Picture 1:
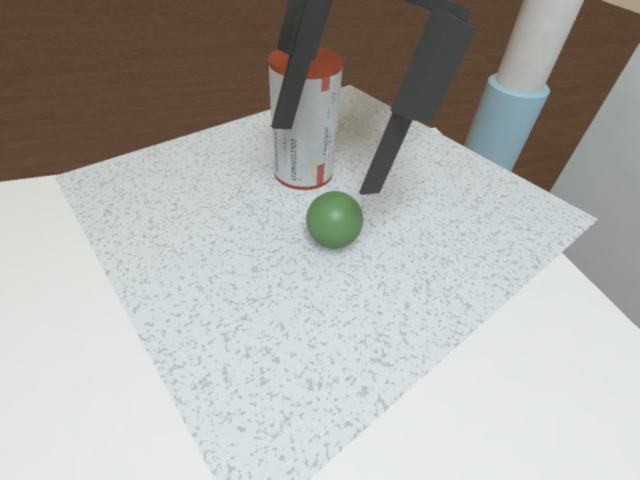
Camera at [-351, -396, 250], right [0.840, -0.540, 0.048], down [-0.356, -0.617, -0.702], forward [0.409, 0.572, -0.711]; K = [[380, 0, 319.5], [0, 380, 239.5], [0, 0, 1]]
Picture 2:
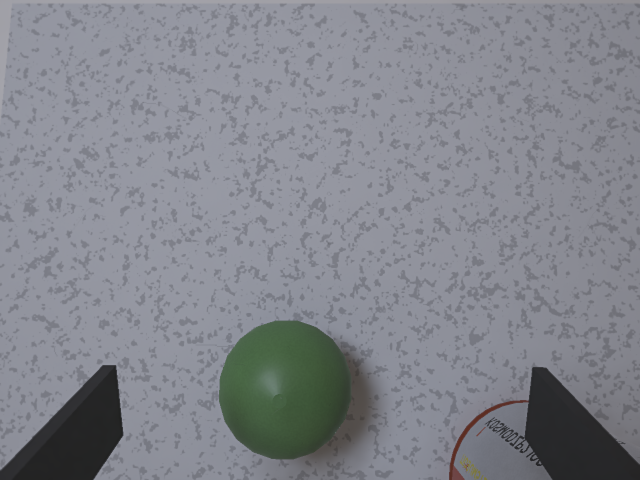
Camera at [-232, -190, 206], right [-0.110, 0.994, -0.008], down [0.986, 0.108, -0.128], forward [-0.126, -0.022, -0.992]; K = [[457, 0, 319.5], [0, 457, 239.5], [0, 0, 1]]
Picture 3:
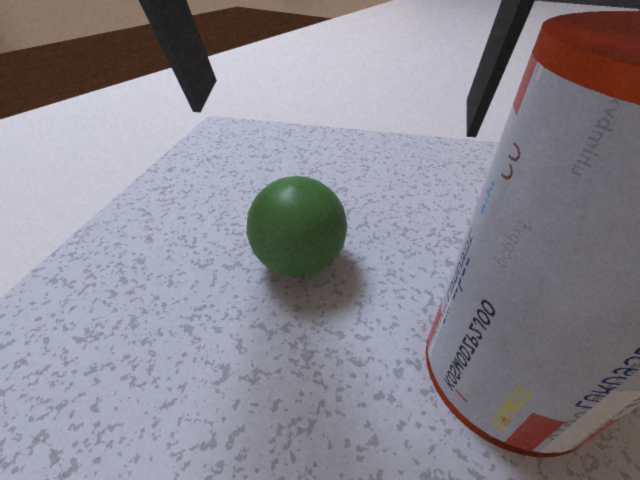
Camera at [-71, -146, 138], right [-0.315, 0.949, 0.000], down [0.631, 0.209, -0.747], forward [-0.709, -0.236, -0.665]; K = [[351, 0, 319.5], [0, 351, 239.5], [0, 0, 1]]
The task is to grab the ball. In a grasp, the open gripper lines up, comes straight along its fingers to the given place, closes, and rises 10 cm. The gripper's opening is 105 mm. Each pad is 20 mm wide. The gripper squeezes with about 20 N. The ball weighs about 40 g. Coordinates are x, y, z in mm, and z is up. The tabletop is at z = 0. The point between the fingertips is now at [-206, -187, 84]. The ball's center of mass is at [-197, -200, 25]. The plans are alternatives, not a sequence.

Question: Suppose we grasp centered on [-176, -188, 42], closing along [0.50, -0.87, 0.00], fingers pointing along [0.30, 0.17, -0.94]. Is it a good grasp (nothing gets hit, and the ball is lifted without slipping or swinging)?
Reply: No

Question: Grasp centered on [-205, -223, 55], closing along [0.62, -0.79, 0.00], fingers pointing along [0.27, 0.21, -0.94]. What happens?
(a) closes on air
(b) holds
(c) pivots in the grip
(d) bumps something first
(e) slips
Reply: a

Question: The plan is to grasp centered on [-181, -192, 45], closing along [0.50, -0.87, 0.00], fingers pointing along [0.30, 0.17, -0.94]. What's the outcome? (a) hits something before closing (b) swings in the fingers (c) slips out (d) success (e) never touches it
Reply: c

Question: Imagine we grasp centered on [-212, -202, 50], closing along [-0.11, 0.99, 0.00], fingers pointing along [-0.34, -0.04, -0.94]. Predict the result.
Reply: It slips out of the fingers as they lift.

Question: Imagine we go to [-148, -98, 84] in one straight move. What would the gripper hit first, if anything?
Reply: The can

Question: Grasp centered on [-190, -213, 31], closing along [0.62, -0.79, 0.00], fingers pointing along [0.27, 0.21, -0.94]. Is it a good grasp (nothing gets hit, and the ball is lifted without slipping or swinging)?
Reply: Yes.

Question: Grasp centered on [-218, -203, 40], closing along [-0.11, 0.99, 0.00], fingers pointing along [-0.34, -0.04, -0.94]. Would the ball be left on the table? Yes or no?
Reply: Yes

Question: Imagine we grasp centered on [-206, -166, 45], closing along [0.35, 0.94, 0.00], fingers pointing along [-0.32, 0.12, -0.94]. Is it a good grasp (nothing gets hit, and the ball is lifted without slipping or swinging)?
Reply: No

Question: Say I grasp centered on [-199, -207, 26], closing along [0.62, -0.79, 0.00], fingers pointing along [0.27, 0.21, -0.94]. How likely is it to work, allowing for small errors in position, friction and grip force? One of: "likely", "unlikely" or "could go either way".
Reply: likely

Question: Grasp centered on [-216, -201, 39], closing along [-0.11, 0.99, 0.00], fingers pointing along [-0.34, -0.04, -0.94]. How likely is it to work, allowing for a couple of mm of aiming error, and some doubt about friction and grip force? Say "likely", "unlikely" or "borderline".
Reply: borderline
